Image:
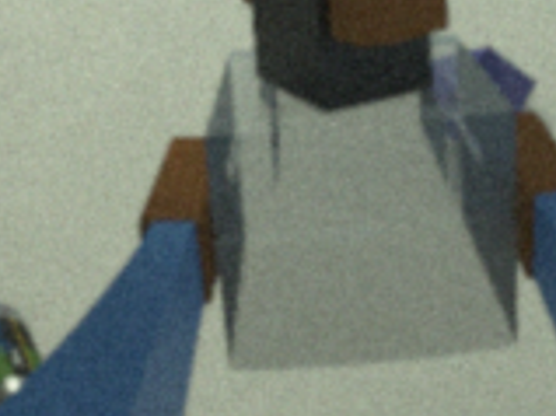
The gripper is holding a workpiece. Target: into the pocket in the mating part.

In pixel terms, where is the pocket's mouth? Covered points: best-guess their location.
[350, 78]
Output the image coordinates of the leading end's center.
[341, 84]
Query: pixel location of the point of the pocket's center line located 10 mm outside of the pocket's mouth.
[346, 12]
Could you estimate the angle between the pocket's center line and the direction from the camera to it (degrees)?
74°
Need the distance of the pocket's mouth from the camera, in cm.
13.3 cm
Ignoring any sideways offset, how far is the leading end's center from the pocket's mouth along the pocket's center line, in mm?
0.2 mm
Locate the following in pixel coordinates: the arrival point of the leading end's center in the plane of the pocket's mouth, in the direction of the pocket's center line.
[341, 85]
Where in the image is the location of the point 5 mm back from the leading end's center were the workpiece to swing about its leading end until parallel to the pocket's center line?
[338, 50]
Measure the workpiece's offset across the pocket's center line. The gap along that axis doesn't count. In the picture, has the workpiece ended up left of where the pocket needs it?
Yes
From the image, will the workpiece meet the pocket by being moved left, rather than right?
No
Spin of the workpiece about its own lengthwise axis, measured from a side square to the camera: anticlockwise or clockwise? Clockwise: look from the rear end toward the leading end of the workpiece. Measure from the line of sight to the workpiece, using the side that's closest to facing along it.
anticlockwise
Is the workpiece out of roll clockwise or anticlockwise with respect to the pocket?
anticlockwise
